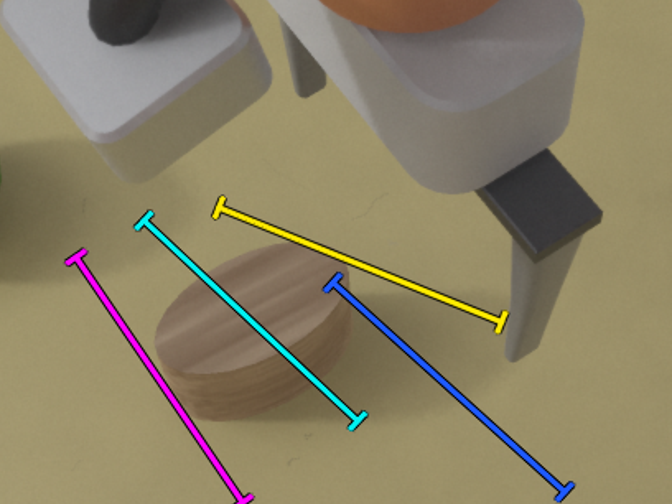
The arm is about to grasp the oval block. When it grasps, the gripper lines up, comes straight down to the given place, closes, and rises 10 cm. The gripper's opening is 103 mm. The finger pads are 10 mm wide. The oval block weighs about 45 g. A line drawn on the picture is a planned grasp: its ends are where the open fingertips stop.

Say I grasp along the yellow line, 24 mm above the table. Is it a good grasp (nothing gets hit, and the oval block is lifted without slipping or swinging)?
No.
